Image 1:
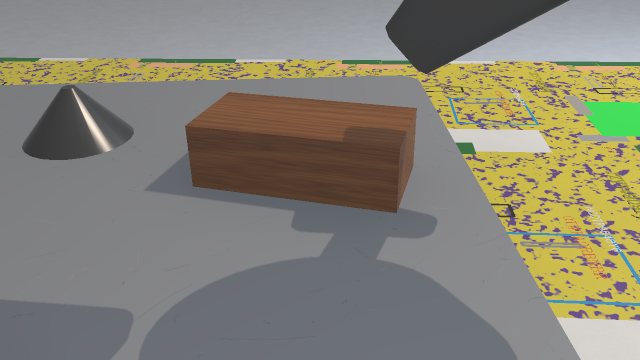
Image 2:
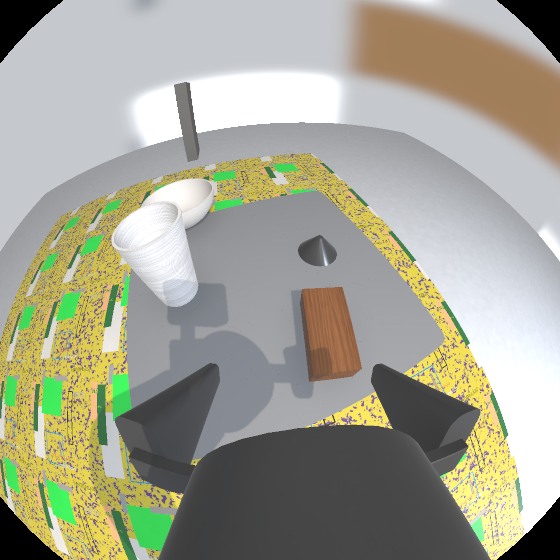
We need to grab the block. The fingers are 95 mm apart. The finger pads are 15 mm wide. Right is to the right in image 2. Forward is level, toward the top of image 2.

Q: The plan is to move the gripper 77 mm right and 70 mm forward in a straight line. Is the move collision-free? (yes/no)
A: yes
